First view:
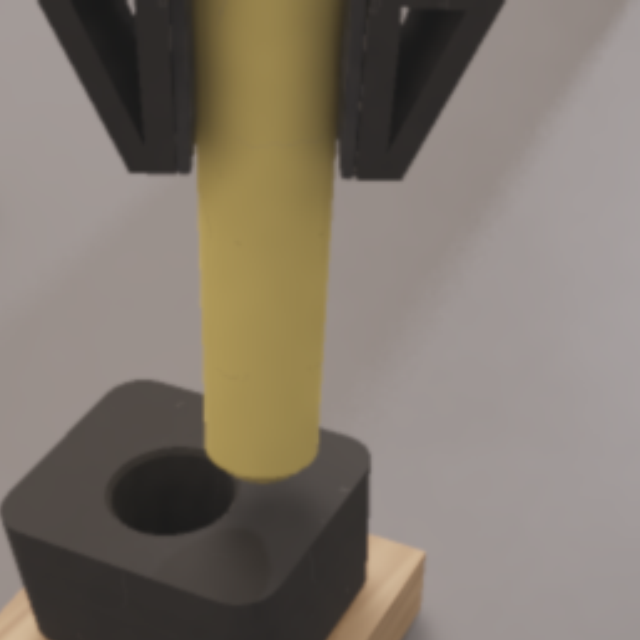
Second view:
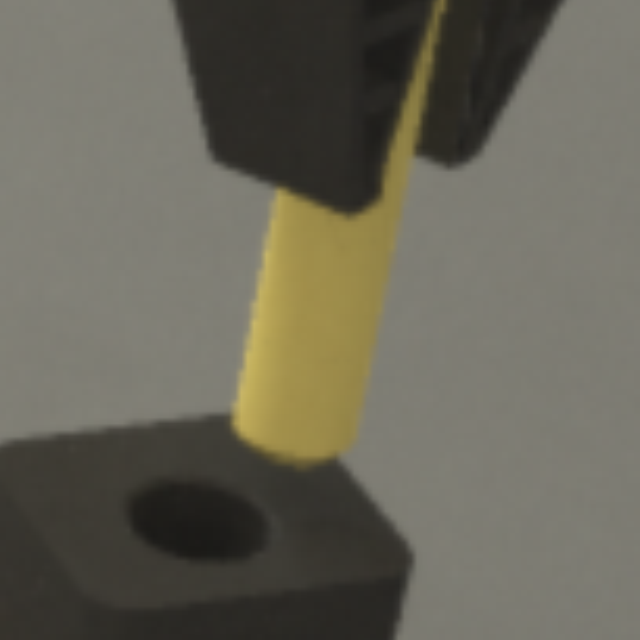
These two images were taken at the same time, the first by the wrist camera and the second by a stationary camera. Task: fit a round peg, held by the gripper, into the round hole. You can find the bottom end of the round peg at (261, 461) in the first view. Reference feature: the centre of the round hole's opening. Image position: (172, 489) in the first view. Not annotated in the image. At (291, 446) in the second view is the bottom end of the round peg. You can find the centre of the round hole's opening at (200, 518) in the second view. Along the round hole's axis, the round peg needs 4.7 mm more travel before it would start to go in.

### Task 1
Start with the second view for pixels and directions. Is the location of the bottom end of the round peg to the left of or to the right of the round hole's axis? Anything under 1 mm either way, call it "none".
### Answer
right

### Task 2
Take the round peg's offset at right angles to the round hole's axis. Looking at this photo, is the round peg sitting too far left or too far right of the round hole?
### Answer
It's sitting too far right.

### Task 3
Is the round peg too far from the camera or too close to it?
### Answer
Too far from the camera, by 7.7 mm.

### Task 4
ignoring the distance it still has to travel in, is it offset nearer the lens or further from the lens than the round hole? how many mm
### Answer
further from the lens, 7.7 mm

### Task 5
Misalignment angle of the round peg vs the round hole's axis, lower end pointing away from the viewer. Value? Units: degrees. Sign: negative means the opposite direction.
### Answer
-6

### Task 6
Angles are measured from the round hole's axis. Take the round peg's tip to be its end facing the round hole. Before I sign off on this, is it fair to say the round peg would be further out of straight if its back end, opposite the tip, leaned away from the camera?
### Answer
Yes
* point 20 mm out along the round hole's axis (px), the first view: (143, 309)
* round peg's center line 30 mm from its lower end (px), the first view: (266, 125)
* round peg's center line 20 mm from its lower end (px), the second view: (329, 250)
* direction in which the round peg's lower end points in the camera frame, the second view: [-0.08, 0.80, 0.60]
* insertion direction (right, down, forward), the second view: [-0.08, 0.73, 0.68]
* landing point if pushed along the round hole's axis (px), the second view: (281, 489)
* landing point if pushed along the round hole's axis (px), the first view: (264, 498)
